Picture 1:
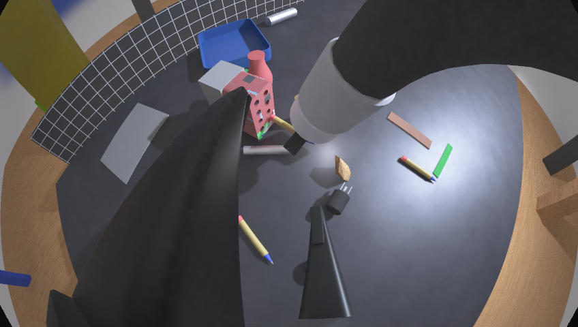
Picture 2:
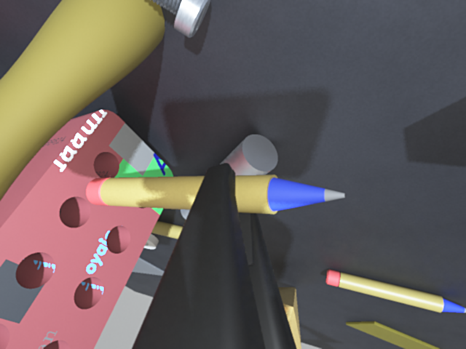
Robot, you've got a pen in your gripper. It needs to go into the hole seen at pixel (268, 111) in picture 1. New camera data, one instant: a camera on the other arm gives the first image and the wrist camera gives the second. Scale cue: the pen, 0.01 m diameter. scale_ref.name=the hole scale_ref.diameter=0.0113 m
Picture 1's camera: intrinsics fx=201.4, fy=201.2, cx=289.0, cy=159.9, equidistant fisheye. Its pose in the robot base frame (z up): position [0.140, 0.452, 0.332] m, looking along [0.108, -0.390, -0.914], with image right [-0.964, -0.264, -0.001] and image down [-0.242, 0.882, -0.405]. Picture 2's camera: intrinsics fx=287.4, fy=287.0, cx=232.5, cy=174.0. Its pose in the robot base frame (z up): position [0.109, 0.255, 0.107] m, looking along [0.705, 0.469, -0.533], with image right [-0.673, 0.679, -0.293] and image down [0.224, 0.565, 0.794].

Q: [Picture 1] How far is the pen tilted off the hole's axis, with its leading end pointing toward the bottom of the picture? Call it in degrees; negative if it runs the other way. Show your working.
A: Leading end at (270,116)
50 mm back along its center line: (296,132)
If it were straight, that would be at (297,130)
The difference has a component of 2.6 px toward the bottom of the picture
At about 0.65 px/mm, that's 2.6 / 0.65 = 4.0 mm
Its rear end leans asin(4.0 / 50) = 5° that way, so its leading end points toward the top of the picture
Answer: -5

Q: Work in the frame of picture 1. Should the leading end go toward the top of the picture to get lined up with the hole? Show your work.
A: Leading end at (270,116), hole at (268,111)
Gap along the axis ≈ 4.3 mm
Pushed straight in, it lands at (268,115)
Its miss has a component of 3.0 px toward the bottom of the picture
Scale that way ≈ 0.62 px/mm
Offset = 3.0 / 0.62 = 4.8 mm
Answer: yes

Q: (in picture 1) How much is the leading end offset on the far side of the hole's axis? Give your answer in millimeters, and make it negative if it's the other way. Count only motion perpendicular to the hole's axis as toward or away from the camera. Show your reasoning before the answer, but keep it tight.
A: Picture 1: leading end at (270,116), hole at (268,111)
Picture 2: leading end at (96,191), hole at (75,212)
Let g be the gap along the axis, d the offset away from picture 1's camera, and s the offset downward in picture 1
s ≈ 4.9 mm
In picture 1 it looks 7.1 mm out along the axis: 0.91 g + 0.41 d = 7.1
In picture 2 it looks -7.8 mm across the axis (down is positive): -1.0 d - 0.01 s = -7.8
Solving: g = 4.3 mm, d = 7.8 mm
Answer: 7.8

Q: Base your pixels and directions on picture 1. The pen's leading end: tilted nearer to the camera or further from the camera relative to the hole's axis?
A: further
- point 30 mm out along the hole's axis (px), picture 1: (284,119)
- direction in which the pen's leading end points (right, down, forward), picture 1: [-0.81, -0.55, 0.23]
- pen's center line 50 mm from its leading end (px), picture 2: (209,193)
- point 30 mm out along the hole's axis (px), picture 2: (128,213)
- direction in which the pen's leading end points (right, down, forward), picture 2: [-0.88, 0.02, 0.48]
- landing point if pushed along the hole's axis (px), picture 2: (90,191)

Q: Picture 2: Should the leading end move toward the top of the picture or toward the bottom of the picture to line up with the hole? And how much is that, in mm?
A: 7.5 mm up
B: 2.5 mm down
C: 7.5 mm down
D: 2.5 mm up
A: C

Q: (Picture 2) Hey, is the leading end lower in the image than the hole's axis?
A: no
